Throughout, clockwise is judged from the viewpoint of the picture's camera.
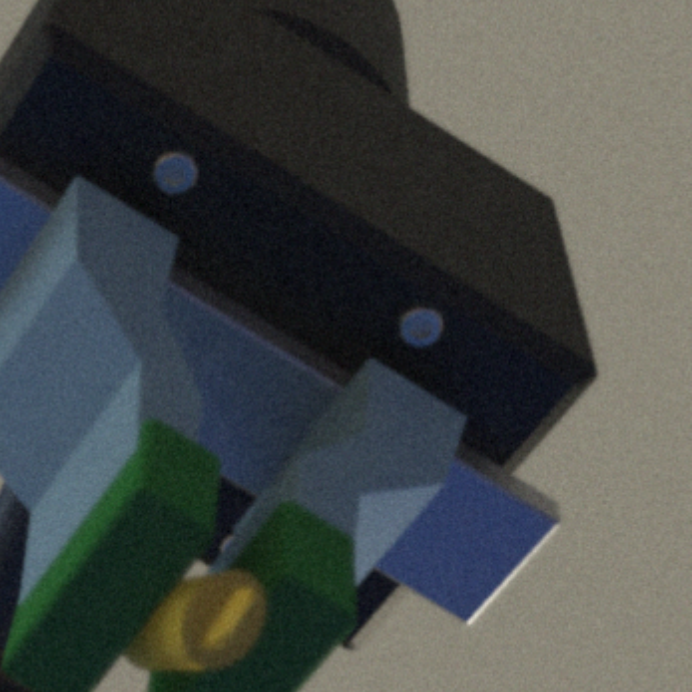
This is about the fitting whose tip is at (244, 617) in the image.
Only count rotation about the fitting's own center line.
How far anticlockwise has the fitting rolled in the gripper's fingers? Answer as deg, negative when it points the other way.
-5
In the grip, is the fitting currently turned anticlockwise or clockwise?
clockwise
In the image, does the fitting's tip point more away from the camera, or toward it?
toward
